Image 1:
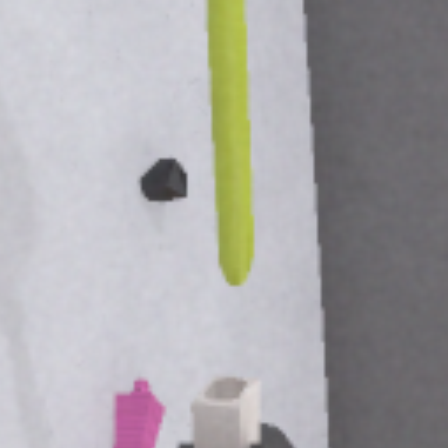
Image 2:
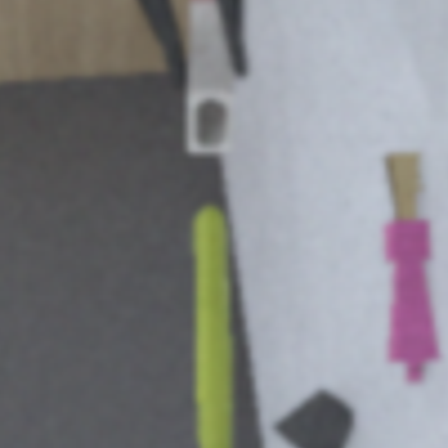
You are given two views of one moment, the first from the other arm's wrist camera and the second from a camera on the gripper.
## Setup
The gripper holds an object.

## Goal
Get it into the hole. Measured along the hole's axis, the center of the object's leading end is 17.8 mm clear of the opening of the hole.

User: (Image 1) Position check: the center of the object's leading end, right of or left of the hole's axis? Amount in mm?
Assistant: 2.3 mm right

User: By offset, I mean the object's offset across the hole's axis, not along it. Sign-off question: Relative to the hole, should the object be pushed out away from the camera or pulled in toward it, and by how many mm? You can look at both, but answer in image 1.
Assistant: In toward the camera, 9.6 mm

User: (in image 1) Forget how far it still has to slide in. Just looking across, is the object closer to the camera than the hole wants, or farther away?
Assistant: farther away

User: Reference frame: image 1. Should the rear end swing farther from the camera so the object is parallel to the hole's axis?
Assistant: Yes

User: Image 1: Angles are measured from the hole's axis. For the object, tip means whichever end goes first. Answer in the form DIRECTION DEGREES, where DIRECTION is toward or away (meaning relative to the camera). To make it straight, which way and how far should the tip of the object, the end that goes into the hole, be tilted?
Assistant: toward 6

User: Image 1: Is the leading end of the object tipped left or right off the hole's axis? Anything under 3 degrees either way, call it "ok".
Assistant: ok

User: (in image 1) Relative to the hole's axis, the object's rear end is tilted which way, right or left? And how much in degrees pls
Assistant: 2 degrees left

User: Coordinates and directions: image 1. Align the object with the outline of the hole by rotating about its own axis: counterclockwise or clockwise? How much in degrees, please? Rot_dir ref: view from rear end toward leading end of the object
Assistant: 2 degrees clockwise
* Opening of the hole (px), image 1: (225, 389)
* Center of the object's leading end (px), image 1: (237, 279)
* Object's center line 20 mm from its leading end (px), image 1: (233, 173)
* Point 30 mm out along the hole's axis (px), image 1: (224, 224)
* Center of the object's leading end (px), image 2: (210, 221)
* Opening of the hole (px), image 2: (210, 124)
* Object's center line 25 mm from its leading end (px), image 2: (212, 302)
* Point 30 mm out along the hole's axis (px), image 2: (210, 222)
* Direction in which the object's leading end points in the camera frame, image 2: [-0.05, -0.75, 0.66]
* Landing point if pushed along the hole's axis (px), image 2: (210, 164)
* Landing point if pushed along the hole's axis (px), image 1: (238, 371)
